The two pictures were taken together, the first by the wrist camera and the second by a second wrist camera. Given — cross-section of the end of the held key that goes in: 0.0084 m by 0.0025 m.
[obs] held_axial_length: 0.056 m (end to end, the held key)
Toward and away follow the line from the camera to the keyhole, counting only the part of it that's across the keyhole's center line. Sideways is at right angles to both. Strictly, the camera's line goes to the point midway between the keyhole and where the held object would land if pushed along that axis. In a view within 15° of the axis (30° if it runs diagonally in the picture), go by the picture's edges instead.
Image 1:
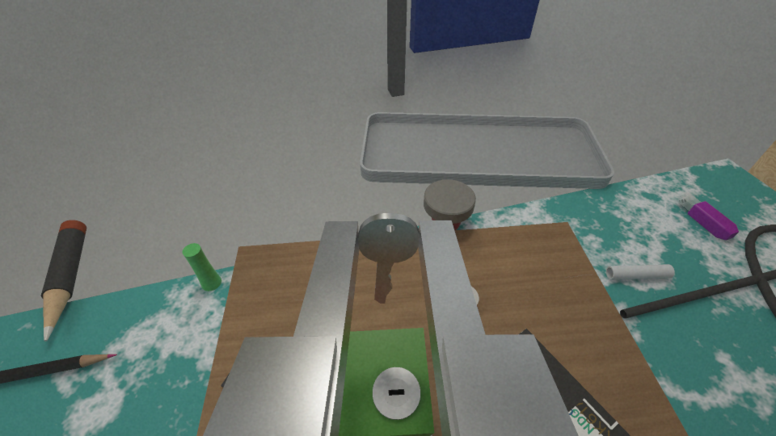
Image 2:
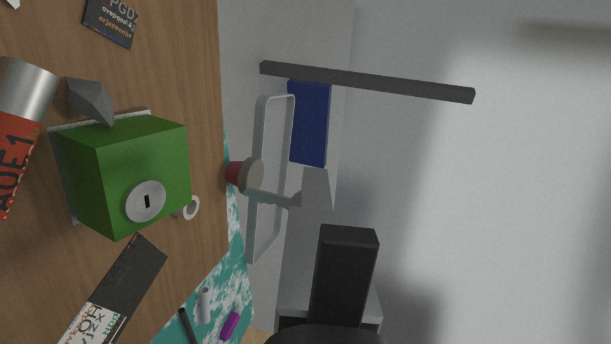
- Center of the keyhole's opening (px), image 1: (396, 392)
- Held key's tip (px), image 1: (382, 301)
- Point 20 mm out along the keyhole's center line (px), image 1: (397, 385)
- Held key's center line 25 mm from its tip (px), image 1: (385, 267)
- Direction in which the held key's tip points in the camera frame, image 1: [-0.08, 0.76, 0.64]
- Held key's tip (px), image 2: (244, 192)
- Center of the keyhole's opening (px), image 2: (147, 201)
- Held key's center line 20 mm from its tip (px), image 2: (274, 200)
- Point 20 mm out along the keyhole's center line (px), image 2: (170, 212)
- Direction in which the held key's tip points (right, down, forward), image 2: [-0.96, -0.24, 0.11]
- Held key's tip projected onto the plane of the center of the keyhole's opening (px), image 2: (193, 173)
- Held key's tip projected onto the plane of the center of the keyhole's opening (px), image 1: (383, 328)

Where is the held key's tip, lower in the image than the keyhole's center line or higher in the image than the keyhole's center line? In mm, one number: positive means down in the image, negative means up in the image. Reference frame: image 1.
-35

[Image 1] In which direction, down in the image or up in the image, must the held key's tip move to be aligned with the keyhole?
Down

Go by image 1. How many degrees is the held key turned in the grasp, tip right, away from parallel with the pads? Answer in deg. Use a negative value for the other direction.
-5

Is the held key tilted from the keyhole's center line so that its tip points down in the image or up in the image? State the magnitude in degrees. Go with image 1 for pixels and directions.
17 degrees down

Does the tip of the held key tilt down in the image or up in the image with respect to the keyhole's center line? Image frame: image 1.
Down

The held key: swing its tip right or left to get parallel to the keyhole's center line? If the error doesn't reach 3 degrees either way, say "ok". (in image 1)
Right

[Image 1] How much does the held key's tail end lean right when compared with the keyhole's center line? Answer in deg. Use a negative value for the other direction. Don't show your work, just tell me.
4

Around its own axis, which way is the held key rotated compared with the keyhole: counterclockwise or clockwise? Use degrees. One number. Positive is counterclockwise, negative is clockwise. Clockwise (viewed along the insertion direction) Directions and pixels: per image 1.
-3

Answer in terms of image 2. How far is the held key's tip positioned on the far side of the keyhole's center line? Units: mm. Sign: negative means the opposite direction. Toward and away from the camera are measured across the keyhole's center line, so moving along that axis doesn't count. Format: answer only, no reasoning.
23

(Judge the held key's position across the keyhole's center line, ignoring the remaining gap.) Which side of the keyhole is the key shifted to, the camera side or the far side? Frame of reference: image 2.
The far side, 23 mm.
